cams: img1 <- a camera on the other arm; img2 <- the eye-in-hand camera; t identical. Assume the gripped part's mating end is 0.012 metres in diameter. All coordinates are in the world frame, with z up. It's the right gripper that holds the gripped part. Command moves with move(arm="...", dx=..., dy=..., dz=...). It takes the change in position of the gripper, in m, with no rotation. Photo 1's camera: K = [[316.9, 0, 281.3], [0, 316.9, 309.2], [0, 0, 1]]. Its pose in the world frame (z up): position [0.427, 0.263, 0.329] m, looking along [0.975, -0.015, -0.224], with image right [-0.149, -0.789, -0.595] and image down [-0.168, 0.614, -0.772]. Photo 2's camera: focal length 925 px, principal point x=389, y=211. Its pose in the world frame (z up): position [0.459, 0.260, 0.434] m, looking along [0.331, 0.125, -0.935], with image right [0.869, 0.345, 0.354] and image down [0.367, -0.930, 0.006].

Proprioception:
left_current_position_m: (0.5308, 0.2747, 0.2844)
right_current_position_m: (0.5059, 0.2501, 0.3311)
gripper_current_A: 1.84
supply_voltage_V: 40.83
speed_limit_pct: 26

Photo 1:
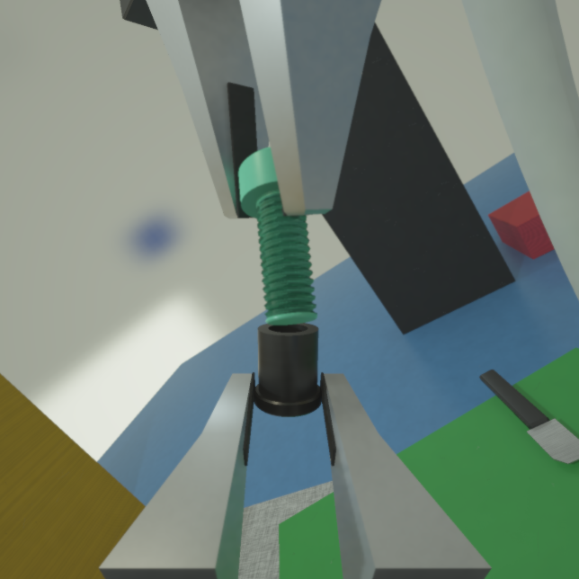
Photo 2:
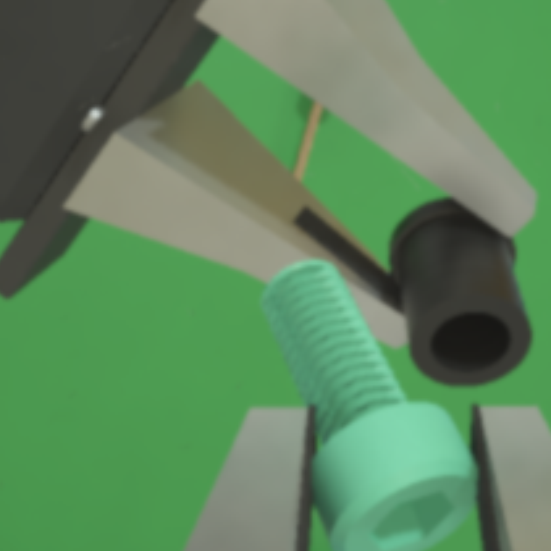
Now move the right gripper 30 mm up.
move(arm="right", dx=0.0000, dy=0.0000, dz=0.0300)
